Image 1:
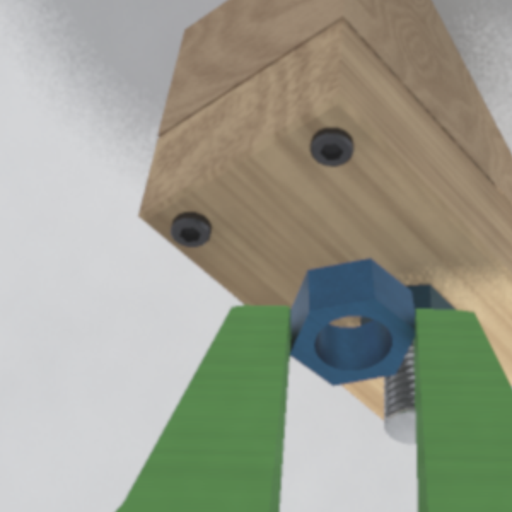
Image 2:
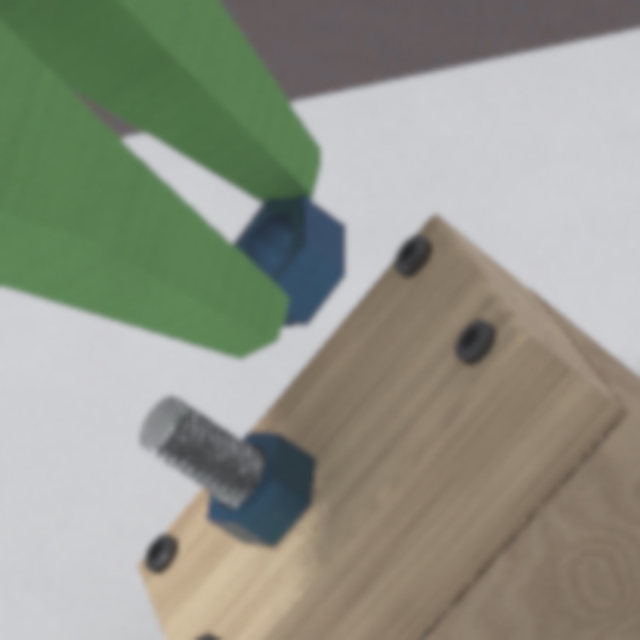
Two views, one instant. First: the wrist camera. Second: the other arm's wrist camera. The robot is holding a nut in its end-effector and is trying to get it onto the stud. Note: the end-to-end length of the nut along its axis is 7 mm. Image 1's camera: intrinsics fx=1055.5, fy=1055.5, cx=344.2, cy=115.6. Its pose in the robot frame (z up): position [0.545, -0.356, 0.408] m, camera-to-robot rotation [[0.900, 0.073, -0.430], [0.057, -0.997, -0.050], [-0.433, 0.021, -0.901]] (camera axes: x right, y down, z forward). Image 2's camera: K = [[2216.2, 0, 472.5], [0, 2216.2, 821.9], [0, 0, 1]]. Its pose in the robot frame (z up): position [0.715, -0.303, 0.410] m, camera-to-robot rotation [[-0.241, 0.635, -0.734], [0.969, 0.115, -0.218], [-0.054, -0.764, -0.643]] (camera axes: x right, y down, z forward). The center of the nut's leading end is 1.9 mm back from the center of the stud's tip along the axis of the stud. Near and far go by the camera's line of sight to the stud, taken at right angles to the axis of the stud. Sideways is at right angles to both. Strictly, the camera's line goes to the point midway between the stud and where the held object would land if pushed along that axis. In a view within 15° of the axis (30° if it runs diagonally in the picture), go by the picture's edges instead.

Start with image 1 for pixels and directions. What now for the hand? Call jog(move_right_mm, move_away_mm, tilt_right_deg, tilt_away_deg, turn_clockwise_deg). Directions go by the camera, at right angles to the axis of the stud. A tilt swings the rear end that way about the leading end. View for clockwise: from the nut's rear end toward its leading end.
jog(7.8, 27.6, -5, 3, 0)

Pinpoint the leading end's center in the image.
[349, 300]

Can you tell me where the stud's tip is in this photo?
[412, 428]

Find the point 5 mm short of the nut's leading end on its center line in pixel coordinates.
[352, 332]

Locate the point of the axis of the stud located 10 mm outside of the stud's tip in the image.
[415, 494]

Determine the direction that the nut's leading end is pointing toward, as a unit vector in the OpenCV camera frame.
[-0.06, -0.58, 0.82]

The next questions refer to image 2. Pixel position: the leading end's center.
[308, 277]

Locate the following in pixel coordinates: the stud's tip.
[158, 421]

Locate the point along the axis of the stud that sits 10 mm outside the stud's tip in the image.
[93, 379]

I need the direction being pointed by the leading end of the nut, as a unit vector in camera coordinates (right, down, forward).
[0.66, 0.33, 0.68]

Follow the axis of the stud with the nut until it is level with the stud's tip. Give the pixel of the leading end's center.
[320, 287]

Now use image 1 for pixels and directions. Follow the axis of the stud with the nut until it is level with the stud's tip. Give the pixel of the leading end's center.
[350, 288]

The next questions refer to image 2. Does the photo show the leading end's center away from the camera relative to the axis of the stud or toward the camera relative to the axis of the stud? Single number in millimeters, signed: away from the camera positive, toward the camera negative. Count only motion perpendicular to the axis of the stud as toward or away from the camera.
-15.7
